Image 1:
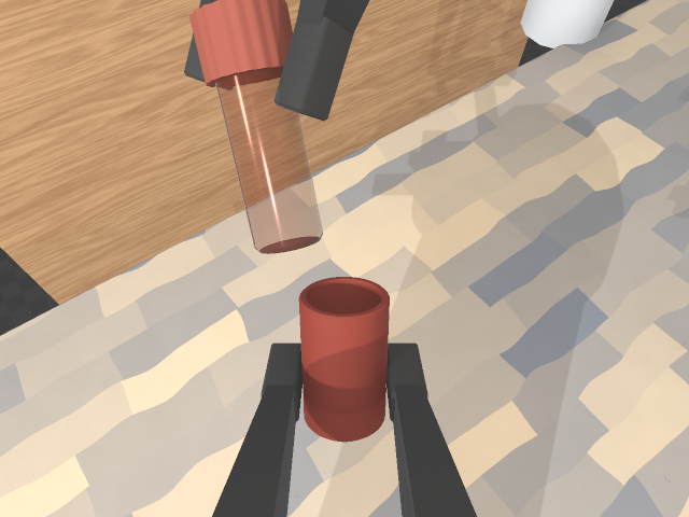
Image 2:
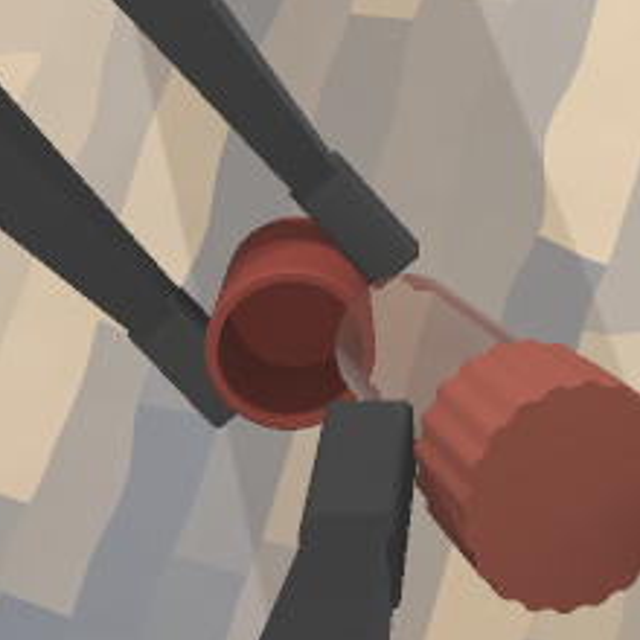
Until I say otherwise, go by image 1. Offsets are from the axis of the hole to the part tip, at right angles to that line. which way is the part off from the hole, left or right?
left
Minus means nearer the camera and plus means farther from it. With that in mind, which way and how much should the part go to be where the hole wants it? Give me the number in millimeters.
-5.0 mm
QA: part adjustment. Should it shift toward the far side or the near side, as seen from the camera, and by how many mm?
Near side, 5.0 mm
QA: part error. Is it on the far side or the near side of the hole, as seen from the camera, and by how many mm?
Far side, 5.0 mm
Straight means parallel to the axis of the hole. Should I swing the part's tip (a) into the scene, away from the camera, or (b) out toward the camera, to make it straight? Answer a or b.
a
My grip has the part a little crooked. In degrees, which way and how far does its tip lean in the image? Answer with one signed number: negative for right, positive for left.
-10°
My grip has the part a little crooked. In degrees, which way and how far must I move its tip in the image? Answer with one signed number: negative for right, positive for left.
10°
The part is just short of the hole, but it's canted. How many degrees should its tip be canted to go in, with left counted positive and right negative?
+10°
